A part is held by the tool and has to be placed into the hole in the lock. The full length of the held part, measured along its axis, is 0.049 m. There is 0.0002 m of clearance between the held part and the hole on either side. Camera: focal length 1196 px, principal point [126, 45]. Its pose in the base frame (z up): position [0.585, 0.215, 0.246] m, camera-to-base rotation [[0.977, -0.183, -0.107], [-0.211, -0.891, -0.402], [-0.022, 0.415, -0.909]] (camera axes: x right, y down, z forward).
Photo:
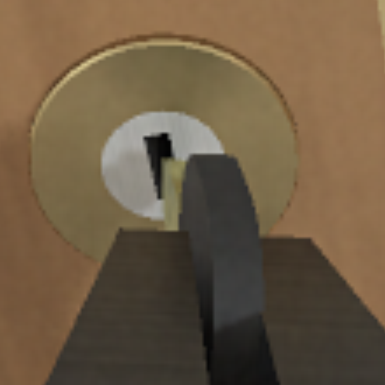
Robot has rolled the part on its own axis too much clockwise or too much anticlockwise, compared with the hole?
clockwise

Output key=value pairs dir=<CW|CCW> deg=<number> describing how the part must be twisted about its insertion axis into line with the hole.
dir=CCW deg=15

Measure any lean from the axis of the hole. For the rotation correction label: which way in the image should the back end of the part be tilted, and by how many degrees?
Left, 4°

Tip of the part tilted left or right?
Left

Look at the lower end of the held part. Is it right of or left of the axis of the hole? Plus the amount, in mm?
right, 1.2 mm

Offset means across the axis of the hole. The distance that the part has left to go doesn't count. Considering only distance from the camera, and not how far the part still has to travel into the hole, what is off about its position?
It is too close to the camera

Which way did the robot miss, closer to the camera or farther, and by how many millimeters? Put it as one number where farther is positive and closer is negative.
-1.3 mm

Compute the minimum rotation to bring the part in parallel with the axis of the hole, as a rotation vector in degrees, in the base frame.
[8, -6, 0]

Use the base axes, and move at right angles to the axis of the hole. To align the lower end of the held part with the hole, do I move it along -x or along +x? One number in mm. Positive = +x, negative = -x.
-1.5

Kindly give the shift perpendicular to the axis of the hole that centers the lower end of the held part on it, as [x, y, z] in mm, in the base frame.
[-1.5, -1.1, 0.0]

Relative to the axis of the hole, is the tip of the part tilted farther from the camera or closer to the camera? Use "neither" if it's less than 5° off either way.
farther

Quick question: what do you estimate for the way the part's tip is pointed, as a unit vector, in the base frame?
[-0.10, -0.15, -0.98]

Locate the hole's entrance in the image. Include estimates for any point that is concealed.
[163, 166]

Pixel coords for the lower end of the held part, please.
[174, 168]

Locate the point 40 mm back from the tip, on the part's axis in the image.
[218, 353]

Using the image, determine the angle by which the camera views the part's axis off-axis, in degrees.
21°

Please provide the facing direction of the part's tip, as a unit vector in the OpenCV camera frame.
[-0.05, -0.26, 0.96]

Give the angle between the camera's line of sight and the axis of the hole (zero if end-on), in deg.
30°

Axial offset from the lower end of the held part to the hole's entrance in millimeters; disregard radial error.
2.9 mm

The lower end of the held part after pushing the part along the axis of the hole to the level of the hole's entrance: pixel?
[174, 155]
